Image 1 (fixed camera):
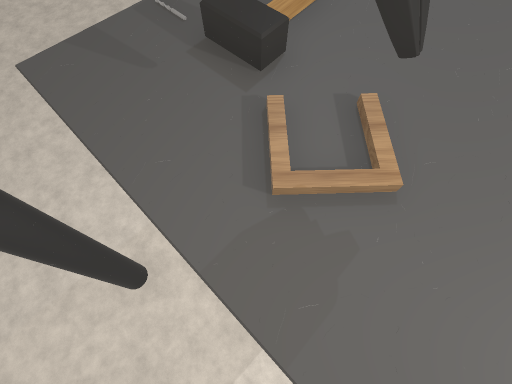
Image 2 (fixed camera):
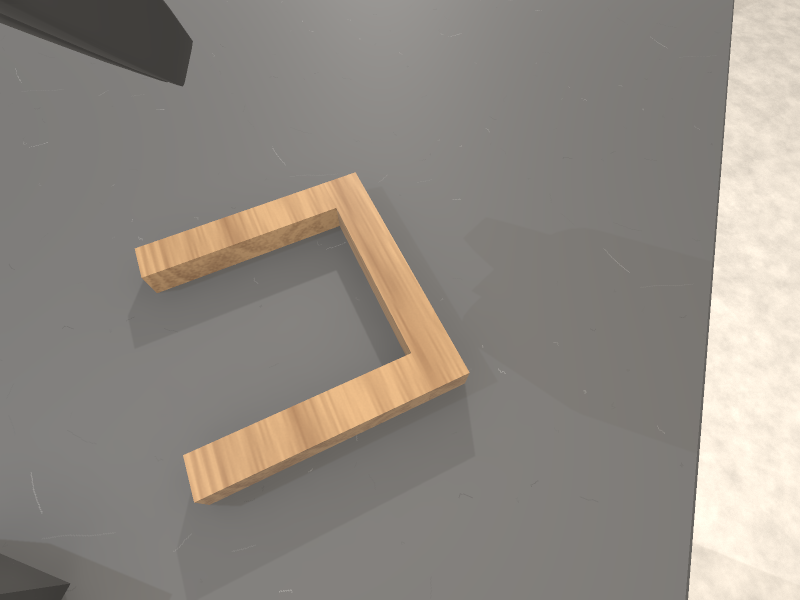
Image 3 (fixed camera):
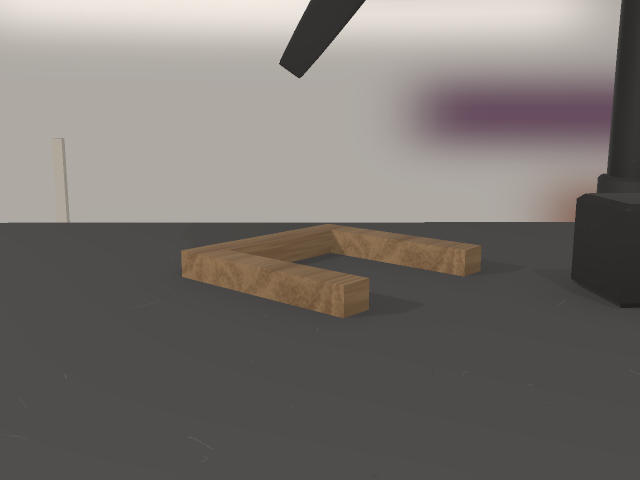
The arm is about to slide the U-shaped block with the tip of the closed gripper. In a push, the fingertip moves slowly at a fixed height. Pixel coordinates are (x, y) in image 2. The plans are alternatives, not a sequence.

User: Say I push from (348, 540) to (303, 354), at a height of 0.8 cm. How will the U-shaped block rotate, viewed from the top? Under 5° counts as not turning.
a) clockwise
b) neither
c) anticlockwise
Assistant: a

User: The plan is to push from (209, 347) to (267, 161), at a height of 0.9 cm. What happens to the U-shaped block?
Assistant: It slides, and turns clockwise by about 30° (seen from above).

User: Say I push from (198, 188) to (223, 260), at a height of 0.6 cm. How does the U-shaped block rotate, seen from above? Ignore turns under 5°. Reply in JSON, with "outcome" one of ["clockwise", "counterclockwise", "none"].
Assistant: {"outcome": "counterclockwise"}

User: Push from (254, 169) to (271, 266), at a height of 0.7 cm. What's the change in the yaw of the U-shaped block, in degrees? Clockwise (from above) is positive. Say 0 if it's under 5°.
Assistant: -13

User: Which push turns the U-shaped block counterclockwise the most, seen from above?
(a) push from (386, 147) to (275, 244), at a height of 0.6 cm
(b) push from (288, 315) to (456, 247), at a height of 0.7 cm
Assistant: (a)

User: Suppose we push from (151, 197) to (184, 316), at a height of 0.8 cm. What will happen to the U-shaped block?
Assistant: It slides, and turns counterclockwise by about 25° (seen from above).
